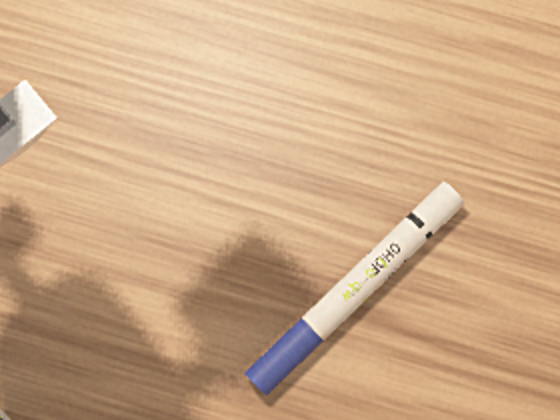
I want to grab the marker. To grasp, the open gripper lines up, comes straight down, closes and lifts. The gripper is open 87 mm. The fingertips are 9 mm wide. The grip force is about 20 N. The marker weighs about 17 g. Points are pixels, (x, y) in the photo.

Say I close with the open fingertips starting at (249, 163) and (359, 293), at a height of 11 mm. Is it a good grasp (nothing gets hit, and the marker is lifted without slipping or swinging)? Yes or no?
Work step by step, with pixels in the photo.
Way in: a finger hits the marker at (353, 298).
Answer: No
